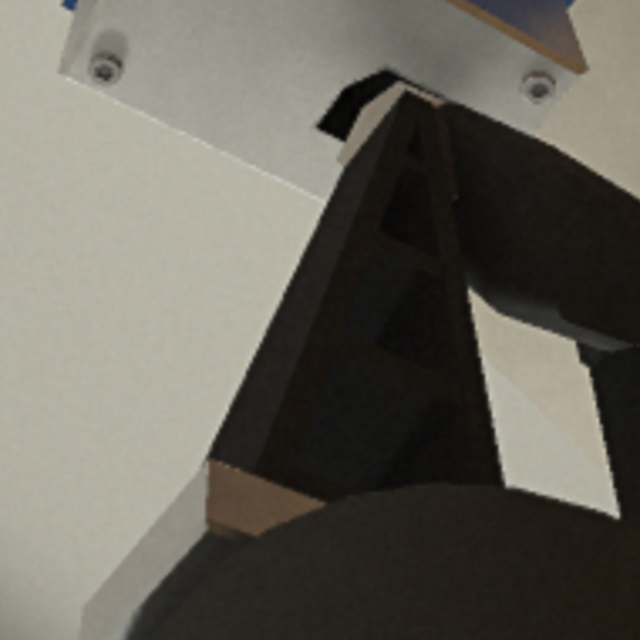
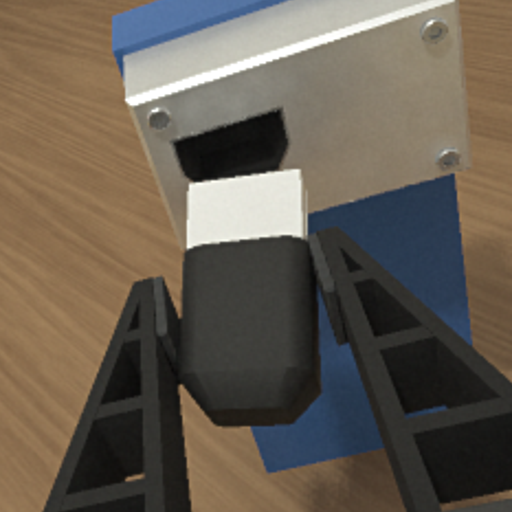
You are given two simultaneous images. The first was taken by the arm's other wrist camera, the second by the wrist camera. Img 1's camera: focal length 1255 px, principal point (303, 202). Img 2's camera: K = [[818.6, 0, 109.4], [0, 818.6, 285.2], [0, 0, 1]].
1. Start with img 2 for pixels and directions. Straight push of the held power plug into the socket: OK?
Not yet. Swing the held power plug's tail end 12° to the right and 23° nearer to the camera, pivoting on its tip. Shift the held power plug 1.2 mm to the left and 4.2 mm nearer to the camera. Then slide it straight in.
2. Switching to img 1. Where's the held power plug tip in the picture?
(420, 142)
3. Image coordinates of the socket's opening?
(404, 126)
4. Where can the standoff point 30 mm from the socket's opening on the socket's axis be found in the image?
(421, 253)
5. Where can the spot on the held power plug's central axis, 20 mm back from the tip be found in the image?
(491, 195)
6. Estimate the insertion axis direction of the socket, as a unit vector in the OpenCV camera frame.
[-0.01, -0.61, 0.80]
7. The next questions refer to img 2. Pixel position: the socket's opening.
(233, 153)
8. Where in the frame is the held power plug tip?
(250, 193)
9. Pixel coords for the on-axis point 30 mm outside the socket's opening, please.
(253, 234)
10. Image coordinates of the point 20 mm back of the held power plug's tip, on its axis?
(250, 279)
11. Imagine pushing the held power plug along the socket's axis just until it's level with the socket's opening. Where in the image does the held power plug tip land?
(243, 168)
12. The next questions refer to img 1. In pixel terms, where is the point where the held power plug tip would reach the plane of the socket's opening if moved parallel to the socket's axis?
(414, 103)
